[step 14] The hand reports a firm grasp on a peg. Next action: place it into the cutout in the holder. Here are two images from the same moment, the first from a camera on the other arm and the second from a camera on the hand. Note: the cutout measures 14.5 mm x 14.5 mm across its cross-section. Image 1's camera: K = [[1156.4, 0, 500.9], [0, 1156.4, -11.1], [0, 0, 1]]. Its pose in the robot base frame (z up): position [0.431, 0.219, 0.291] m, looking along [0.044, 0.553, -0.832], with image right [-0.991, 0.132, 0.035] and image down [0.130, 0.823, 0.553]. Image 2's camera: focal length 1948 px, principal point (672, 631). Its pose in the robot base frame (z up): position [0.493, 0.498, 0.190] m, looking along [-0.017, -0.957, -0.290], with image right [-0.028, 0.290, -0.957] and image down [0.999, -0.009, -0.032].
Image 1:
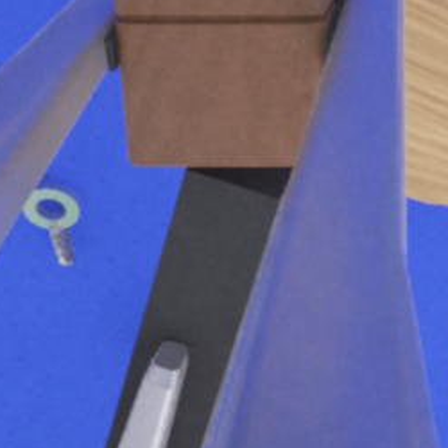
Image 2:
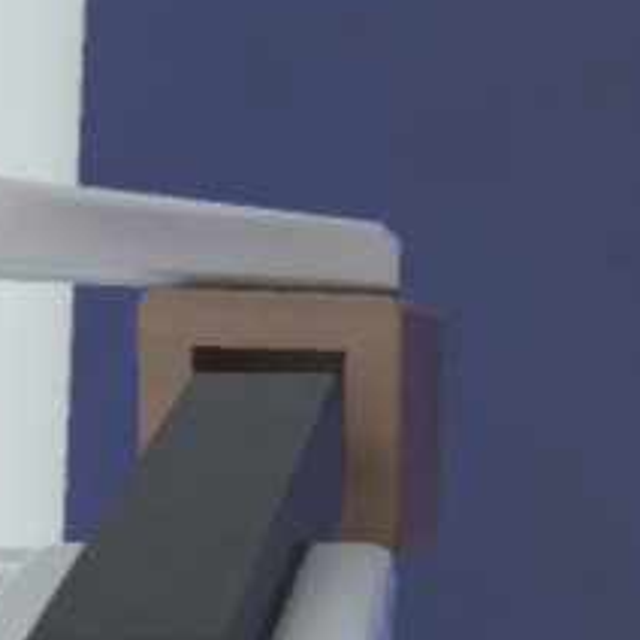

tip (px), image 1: (245, 162)
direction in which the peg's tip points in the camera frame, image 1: [0.33, -0.89, -0.30]
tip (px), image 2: (269, 440)
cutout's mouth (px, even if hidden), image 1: (249, 129)
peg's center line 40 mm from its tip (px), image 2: (176, 636)
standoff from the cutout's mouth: 5.2 mm

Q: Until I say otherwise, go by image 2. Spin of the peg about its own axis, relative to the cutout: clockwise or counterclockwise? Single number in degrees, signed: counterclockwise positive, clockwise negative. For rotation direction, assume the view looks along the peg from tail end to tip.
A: 1

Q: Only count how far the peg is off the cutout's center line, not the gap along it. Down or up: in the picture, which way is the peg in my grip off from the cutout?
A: down

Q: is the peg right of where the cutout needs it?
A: yes

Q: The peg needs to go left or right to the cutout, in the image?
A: Left
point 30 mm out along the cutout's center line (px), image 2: (174, 432)
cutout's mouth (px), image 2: (268, 426)
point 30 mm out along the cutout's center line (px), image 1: (261, 333)

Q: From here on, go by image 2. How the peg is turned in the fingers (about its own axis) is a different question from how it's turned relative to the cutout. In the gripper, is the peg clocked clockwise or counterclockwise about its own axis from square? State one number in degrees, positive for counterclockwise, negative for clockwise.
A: 0
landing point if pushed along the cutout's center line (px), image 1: (242, 125)
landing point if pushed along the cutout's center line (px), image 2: (283, 439)

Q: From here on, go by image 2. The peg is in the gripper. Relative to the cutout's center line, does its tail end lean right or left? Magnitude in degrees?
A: right, 3 degrees

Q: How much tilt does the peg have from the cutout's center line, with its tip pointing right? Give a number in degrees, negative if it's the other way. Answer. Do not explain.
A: -3
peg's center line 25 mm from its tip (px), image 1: (198, 313)

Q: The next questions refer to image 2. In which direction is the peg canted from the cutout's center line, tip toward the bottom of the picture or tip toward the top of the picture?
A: up

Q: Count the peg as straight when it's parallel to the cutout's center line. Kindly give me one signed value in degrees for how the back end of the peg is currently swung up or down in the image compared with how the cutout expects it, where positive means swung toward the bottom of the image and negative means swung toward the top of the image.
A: +19°
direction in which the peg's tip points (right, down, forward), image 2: [-0.02, -0.44, 0.90]

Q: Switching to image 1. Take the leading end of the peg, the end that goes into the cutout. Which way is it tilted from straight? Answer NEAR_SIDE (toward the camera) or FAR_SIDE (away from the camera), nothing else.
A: NEAR_SIDE

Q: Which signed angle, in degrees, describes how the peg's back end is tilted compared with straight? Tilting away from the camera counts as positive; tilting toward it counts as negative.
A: +8°
